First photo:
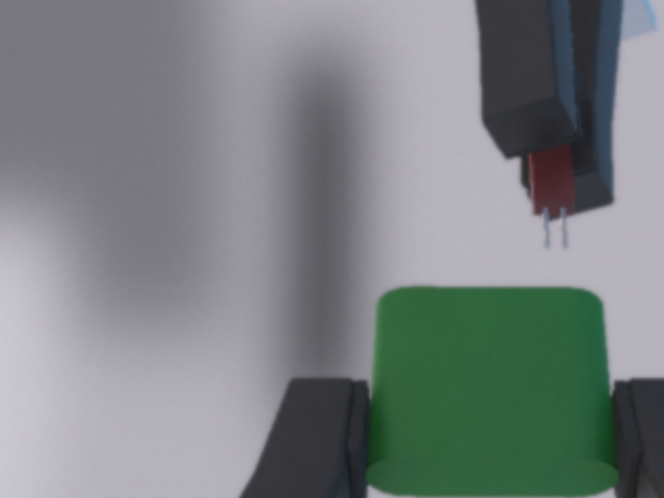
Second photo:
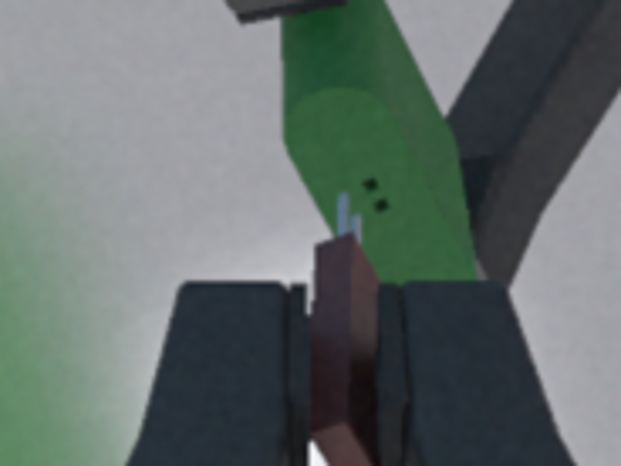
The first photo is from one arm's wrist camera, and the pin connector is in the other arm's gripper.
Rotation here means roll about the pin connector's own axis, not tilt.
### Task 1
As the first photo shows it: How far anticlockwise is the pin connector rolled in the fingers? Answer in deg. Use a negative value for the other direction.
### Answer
-25
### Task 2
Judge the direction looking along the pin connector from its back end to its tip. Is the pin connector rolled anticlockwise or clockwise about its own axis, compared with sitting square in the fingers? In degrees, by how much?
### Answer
25° anticlockwise
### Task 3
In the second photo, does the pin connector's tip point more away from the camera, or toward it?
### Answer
Away
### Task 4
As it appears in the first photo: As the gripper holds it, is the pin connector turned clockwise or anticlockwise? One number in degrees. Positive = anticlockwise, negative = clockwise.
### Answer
-25
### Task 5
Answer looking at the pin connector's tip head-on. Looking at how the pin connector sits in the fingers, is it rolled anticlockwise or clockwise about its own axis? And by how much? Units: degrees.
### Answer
25° clockwise
